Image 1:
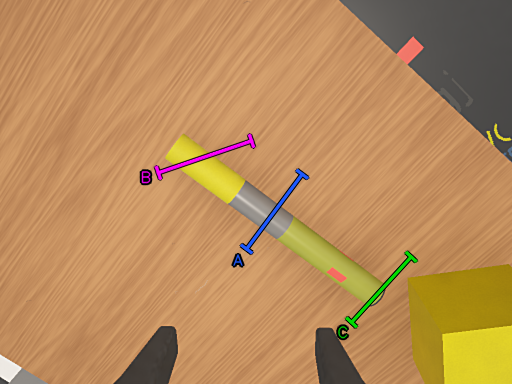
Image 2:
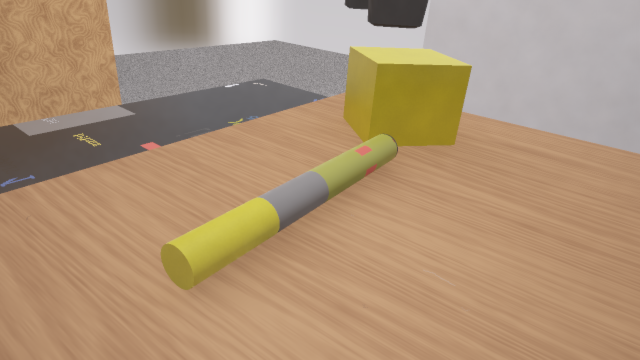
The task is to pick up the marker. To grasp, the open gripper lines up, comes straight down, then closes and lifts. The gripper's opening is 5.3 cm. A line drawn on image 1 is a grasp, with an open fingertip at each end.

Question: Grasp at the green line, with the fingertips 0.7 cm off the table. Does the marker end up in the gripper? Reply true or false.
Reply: true
